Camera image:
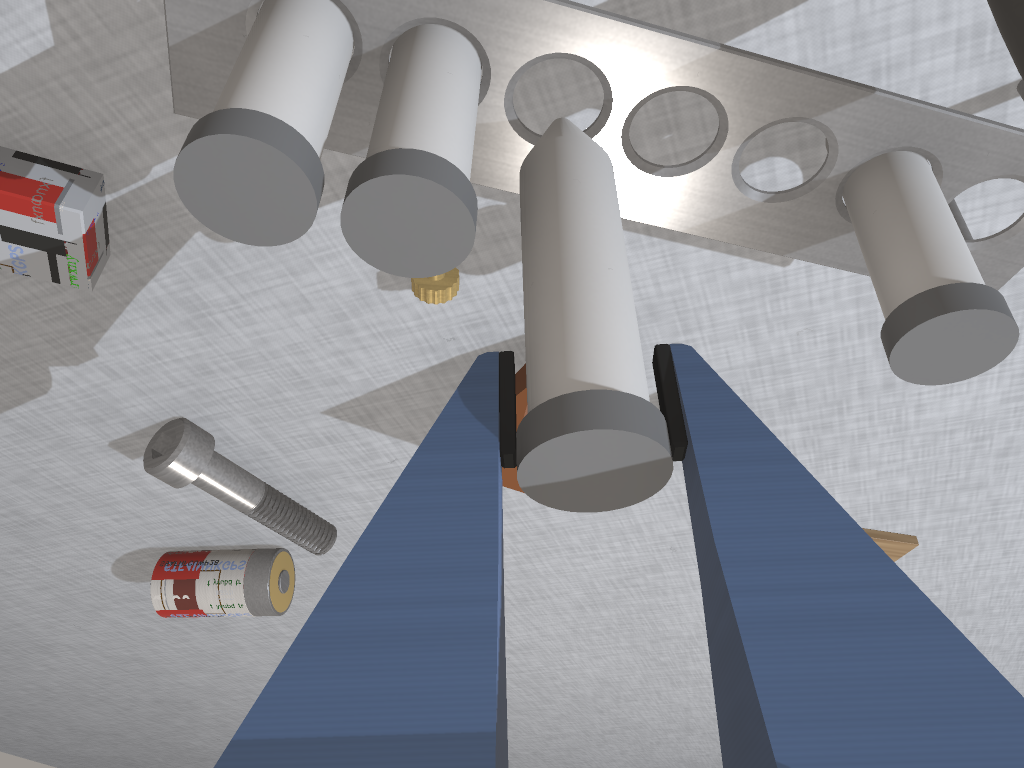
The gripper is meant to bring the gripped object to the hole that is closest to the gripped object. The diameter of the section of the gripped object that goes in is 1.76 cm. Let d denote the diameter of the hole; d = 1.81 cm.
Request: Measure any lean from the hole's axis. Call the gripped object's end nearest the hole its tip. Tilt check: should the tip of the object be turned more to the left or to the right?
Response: right

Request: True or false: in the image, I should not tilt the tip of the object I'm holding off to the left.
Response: True

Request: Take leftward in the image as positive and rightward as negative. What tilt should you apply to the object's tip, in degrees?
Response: -3°

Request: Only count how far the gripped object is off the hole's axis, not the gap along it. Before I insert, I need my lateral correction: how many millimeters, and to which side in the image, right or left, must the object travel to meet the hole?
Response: 0.6 mm, left

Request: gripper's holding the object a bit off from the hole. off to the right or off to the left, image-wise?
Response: to the right

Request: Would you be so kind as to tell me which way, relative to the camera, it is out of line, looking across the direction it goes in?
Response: Away from the camera

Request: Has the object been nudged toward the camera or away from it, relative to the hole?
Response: Away from it

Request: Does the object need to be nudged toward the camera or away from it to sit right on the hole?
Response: Toward it
